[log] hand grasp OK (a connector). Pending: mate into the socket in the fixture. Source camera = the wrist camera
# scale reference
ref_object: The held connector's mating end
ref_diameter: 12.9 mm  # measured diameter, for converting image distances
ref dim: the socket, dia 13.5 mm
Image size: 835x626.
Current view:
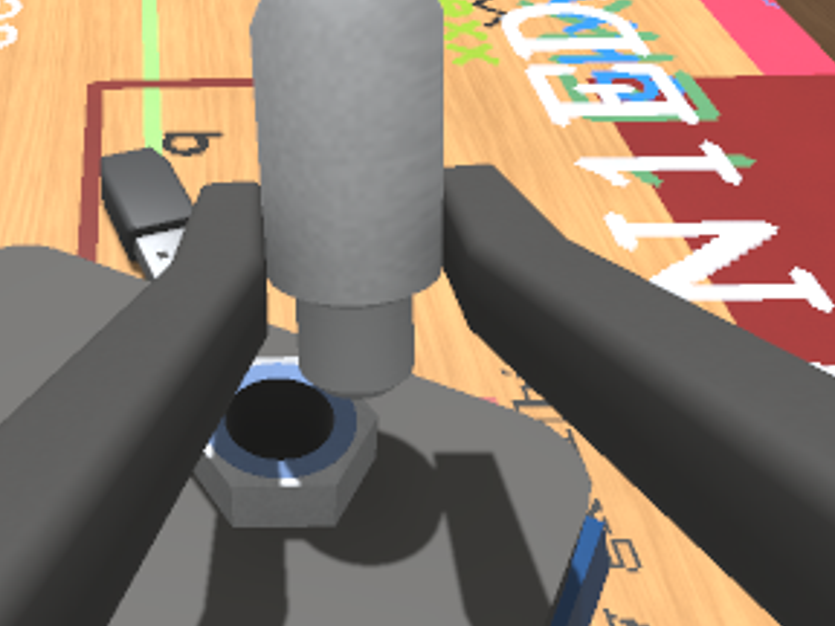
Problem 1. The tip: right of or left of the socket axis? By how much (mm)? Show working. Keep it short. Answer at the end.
Tip at (356, 379), socket at (279, 417)
Gap along the axis ≈ 9.0 mm
Pushed straight in, it lands at (353, 430)
Its miss has a component of 74.4 px right
Scale that way ≈ 8.3 px/mm
Offset = 74.4 / 8.3 = 9.0 mm
So: Right, 9.0 mm

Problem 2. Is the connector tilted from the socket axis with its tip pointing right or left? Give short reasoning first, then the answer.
Tip at (356, 379)
30 mm back along its center line: (348, 126)
If it were straight, that would be at (369, 162)
The difference has a component of 19.0 px left
At about 10.2 px/mm, that's 19.0 / 10.2 = 1.9 mm
Its back end leans asin(1.9 / 30) = 4° that way, so its tip points right
So: Right

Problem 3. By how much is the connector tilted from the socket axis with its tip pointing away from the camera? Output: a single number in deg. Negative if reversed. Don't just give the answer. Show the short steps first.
Tip at (356, 379)
30 mm back along its center line: (348, 126)
If it were straight, that would be at (369, 162)
The difference has a component of 45.6 px away from the camera
At about 5.5 px/mm, that's 45.6 / 5.5 = 8.3 mm
Its back end leans asin(8.3 / 30) = 16° that way, so its tip points toward the camera
So: -16

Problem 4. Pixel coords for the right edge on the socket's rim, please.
(334, 420)

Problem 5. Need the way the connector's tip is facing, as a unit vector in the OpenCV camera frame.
[0.11, 0.91, 0.40]
